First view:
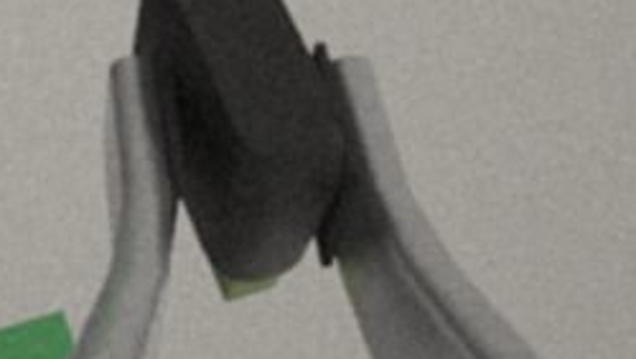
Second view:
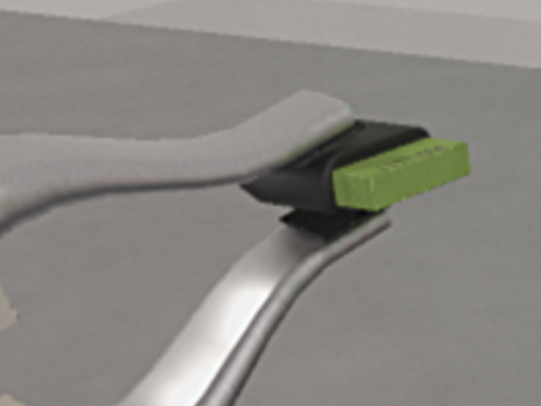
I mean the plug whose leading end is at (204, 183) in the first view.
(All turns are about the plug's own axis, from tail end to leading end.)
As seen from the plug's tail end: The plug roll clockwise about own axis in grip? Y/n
no

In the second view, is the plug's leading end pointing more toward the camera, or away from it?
toward

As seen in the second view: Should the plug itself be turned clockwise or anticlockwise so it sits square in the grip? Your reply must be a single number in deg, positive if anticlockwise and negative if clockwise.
17

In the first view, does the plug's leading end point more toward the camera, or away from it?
away
